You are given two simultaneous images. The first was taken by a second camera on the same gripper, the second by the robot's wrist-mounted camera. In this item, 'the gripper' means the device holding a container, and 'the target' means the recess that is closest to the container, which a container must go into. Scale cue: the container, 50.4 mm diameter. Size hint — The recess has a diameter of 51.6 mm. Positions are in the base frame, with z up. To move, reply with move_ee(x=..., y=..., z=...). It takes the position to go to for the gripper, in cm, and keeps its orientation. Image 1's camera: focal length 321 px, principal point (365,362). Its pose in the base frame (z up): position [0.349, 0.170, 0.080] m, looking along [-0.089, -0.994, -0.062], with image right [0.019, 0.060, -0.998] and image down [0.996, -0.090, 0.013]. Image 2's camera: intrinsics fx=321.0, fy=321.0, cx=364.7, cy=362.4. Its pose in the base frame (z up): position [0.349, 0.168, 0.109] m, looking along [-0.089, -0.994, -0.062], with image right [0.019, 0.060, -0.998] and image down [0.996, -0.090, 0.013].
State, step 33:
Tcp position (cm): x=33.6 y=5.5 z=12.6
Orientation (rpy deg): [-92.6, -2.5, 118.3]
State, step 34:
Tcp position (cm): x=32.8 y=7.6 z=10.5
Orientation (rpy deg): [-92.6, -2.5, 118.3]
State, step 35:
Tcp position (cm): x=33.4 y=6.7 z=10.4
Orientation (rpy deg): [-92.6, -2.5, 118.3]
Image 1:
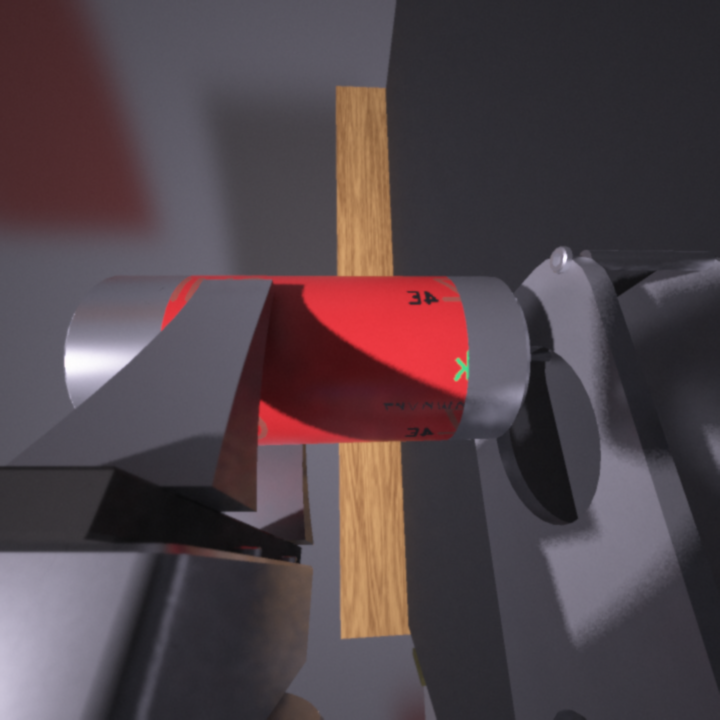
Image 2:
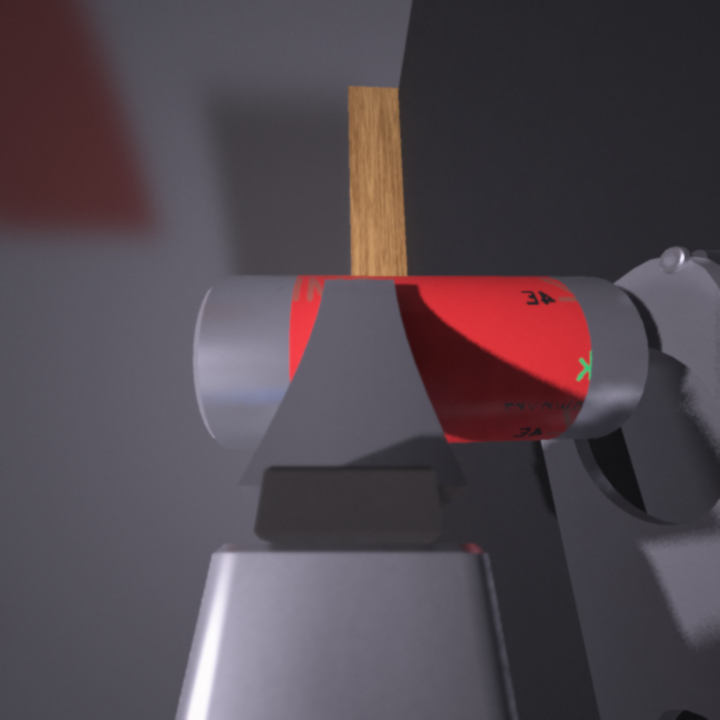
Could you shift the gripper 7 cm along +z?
move_ee(x=33.4, y=6.7, z=17.4)

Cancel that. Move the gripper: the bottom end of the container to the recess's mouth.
move_ee(x=35.7, y=7.1, z=9.3)
